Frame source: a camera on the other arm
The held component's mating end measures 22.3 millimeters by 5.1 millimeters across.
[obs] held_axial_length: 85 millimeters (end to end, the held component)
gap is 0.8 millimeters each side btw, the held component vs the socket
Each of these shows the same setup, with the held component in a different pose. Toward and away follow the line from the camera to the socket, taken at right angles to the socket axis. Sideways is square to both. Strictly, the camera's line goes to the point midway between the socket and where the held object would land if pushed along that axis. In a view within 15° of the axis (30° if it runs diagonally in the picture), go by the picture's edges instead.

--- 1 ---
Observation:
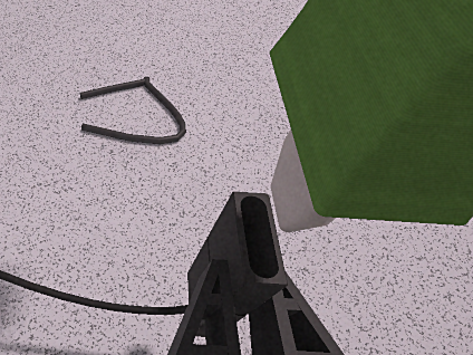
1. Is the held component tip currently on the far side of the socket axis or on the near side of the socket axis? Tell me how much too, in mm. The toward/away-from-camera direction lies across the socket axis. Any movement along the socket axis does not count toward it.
0 mm
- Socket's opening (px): [258, 234]

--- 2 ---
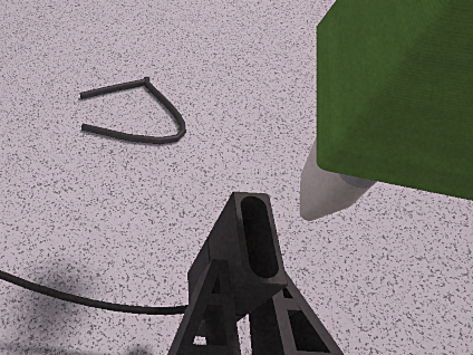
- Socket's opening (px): [258, 234]
